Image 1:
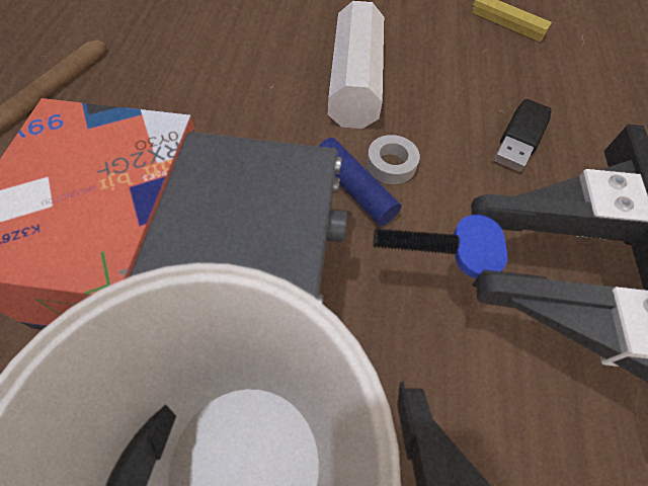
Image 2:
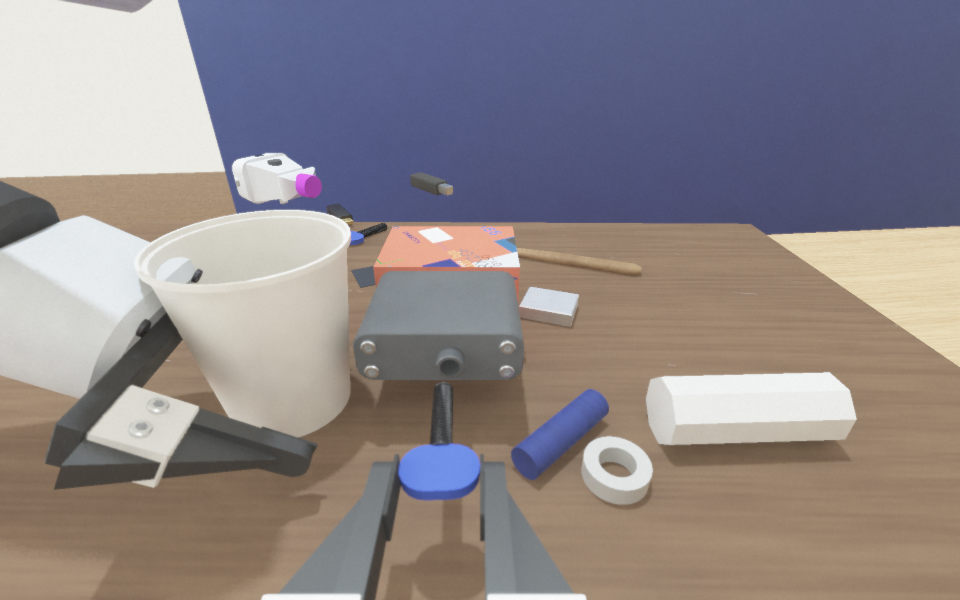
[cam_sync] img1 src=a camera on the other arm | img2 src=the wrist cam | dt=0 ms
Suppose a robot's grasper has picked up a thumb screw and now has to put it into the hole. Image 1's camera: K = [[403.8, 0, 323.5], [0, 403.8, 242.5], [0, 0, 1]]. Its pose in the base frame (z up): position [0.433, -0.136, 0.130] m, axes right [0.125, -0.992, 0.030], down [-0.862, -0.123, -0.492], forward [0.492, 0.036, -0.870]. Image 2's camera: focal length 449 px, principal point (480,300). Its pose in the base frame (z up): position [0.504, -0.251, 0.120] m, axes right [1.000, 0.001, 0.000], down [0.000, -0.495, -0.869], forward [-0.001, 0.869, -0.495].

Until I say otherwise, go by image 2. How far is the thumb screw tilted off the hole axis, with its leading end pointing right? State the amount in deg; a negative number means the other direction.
-2

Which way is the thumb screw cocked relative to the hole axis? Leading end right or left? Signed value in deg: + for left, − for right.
2

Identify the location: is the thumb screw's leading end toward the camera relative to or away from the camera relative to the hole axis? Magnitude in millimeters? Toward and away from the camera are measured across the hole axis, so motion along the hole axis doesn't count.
away, 1.5 mm

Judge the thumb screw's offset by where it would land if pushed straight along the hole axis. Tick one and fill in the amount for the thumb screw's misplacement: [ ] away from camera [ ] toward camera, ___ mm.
Away from camera, 1.5 mm

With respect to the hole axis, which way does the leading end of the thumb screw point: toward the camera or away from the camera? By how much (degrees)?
away, 1 degree
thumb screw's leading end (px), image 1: (374,237)
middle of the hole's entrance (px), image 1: (345,227)
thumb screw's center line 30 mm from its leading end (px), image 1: (478,246)
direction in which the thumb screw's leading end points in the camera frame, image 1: [-1.00, -0.08, 0.02]
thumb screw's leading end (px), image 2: (443,389)
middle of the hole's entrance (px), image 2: (449,367)
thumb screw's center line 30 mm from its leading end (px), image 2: (439,470)
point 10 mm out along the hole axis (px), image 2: (448,388)
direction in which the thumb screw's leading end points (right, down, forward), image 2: [-0.04, -0.49, 0.87]
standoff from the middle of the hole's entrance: 8.6 mm
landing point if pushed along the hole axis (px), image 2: (445,371)
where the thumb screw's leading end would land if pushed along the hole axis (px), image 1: (344,234)

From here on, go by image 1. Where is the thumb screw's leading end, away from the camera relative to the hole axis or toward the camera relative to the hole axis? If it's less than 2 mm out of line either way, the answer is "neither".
neither

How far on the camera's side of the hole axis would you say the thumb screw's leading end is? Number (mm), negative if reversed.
-0.4
